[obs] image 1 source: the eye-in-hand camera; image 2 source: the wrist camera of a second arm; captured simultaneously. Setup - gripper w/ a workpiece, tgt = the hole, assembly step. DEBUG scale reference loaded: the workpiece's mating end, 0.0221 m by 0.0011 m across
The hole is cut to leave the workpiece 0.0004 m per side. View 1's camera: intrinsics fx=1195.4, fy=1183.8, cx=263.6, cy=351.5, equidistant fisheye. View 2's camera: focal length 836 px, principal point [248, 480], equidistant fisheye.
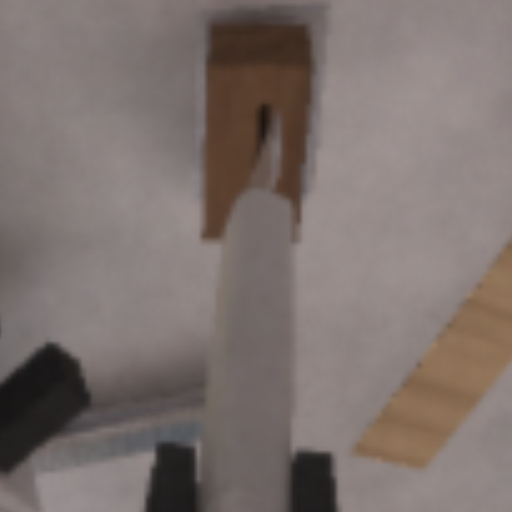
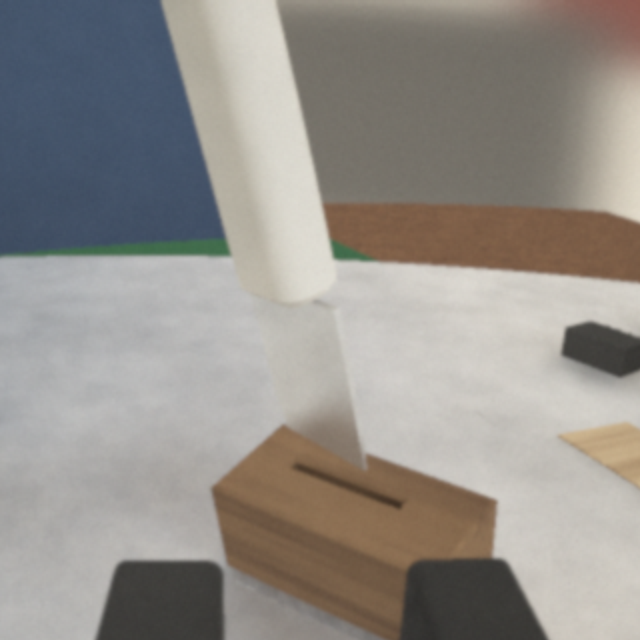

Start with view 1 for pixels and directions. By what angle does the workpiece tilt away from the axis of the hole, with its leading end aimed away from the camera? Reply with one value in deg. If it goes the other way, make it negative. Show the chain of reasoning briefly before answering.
If it were straight, the workpiece would be seen about 31° from end-on
It's seen about 26° from end-on
Its rear end leans 31 - 26 = 5° closer to the camera, so its leading end points farther from the camera
=> 5

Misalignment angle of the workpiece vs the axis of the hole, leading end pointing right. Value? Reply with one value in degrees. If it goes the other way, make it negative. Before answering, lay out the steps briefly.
Leading end at [261, 153]
50 mm back along its center line: [254, 275]
If it were straight, that would be at [265, 297]
The difference has a component of 9.9 px left
At about 5.67 px/mm, that's 9.9 / 5.67 = 1.7 mm
Its rear end leans asin(1.7 / 50) = 2° that way, so its leading end points right
=> 2

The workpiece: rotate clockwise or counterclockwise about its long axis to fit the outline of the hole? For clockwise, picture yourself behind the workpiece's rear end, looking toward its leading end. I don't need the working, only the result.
counterclockwise

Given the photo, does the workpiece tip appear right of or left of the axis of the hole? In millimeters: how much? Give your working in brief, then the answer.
Leading end at [261, 153], hole at [262, 150]
Gap along the axis ≈ 6.9 mm
Pushed straight in, it lands at [261, 136]
Its miss has a component of 0.5 px left
Scale that way ≈ 4.62 px/mm
Offset = 0.5 / 4.62 = 0.1 mm
=> left, 0.1 mm

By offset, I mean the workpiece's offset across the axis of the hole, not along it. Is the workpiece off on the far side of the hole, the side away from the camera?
No

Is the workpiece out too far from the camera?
No
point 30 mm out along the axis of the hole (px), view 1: [264, 228]
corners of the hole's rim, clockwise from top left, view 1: [260, 104], [269, 104], [264, 194], [255, 194]
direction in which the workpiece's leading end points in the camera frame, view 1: [0.02, -0.58, 0.82]
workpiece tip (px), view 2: [325, 447]
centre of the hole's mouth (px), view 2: [345, 482]
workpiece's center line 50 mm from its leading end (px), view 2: [261, 173]
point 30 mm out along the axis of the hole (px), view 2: [333, 335]
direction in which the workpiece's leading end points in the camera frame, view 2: [0.23, 0.77, 0.60]
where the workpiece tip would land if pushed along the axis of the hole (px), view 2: [328, 477]
